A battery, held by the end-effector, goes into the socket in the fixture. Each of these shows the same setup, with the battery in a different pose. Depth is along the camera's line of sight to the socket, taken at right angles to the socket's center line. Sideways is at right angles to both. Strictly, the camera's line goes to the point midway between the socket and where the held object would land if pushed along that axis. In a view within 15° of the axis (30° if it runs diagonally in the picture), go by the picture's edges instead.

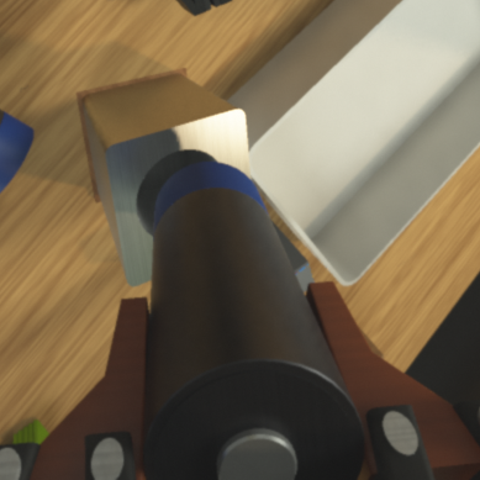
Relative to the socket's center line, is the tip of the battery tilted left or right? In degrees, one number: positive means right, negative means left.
15.9
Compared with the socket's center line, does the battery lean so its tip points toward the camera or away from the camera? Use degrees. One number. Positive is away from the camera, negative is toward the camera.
10.9
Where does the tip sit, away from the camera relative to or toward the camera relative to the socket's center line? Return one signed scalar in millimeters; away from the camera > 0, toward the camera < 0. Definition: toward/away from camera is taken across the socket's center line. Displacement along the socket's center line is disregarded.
-6
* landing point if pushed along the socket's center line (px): x=182, y=178
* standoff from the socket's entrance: 22 mm

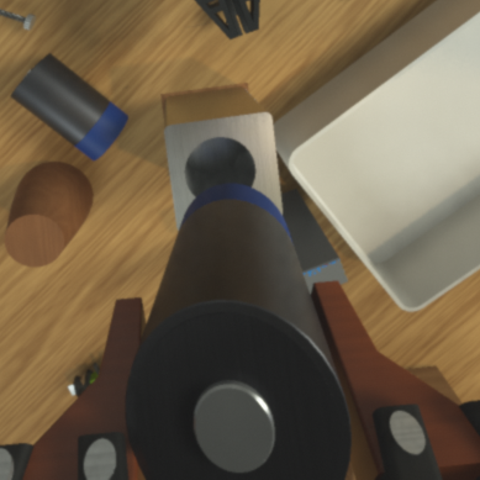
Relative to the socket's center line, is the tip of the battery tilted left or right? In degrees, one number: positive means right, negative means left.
6.9
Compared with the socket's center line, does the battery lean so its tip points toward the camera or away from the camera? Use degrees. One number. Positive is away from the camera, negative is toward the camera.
11.9
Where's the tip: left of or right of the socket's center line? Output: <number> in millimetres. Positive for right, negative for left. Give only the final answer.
-3
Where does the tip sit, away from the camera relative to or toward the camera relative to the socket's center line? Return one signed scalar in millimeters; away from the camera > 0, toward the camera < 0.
-11
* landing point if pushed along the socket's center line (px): x=208, y=153
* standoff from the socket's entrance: 69 mm

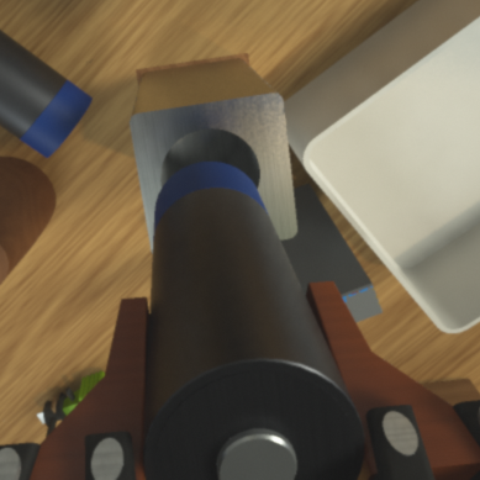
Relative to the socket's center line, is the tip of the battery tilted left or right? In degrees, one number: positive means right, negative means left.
0.0
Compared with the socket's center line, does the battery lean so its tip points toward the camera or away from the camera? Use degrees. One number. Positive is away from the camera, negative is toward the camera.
0.0
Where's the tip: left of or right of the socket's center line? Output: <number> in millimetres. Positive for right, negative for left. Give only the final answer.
-3
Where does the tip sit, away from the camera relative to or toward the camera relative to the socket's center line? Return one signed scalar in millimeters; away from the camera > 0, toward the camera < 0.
2
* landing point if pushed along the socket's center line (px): x=203, y=183
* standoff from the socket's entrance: 16 mm

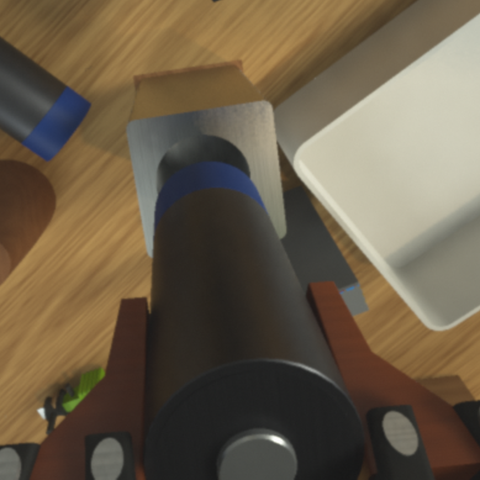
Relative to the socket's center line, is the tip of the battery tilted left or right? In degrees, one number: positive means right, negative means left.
0.0
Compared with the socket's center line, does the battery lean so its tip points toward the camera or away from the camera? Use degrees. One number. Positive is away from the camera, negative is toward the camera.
0.0
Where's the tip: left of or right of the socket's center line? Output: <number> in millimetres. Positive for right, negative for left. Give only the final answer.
0
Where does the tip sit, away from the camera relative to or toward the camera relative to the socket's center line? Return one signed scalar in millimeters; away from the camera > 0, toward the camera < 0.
-2
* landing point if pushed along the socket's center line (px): x=201, y=174
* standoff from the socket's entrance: 23 mm

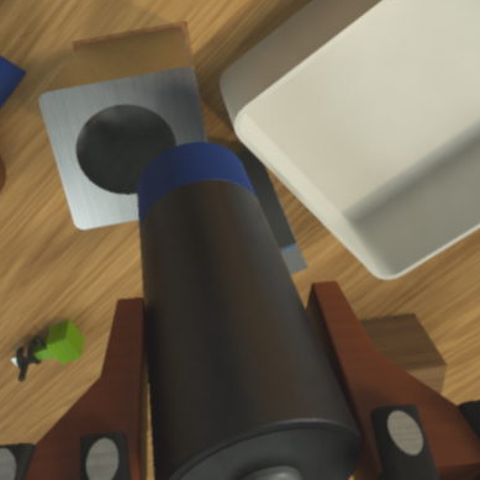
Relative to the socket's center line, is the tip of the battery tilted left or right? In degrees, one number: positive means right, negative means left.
-6.0
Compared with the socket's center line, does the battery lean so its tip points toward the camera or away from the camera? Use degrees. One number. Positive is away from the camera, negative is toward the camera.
-8.3
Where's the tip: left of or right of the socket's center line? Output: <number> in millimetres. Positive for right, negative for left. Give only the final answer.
21
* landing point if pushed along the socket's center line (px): x=187, y=150
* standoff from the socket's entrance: 20 mm

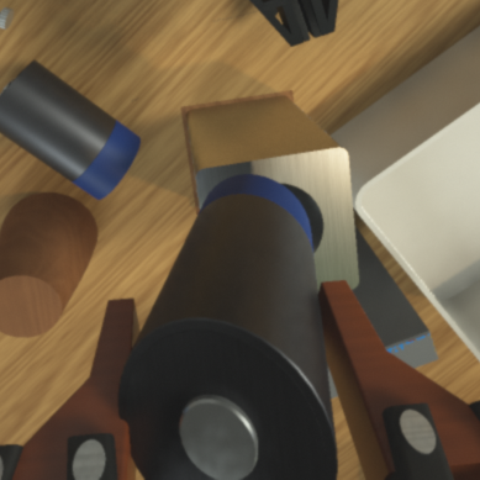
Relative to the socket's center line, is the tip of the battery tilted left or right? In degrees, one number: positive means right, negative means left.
13.9
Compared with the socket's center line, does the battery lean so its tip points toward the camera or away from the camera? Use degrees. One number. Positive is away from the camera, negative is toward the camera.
13.6
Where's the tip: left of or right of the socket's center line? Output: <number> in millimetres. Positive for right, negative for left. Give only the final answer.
-6
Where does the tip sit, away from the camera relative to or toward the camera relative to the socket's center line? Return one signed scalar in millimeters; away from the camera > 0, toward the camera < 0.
-15
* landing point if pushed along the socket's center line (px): x=242, y=198
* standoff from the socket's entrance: 16 mm

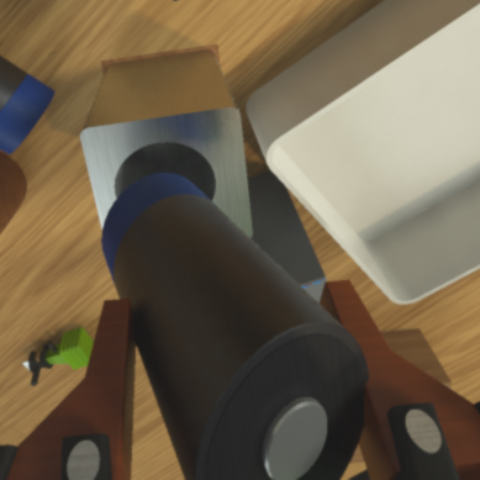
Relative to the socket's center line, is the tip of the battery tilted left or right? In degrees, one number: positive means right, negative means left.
-20.5
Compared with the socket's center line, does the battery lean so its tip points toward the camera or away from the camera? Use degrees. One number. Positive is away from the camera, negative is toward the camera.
12.8
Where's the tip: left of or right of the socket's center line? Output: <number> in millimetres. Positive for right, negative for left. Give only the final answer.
-3
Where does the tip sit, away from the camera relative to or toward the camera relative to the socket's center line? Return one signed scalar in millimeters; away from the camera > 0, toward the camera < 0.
0
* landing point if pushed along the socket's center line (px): x=156, y=187
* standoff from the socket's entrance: 18 mm

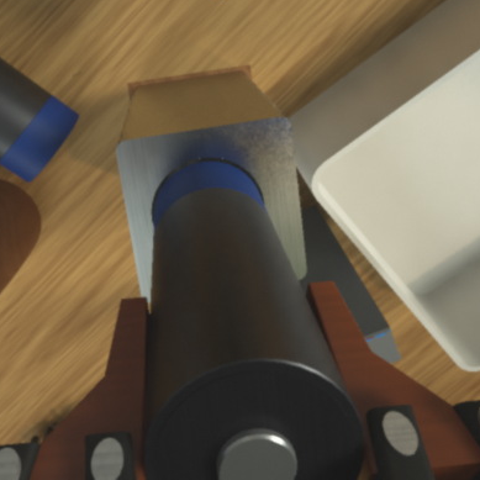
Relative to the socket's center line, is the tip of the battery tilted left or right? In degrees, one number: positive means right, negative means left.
0.0
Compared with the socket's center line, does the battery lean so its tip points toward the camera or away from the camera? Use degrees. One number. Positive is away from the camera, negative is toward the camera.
0.0
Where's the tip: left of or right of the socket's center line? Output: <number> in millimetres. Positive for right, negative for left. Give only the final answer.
0
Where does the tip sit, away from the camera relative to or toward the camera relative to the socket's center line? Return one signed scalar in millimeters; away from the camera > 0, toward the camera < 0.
0
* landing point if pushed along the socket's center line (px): x=208, y=211
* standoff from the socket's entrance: 0 mm
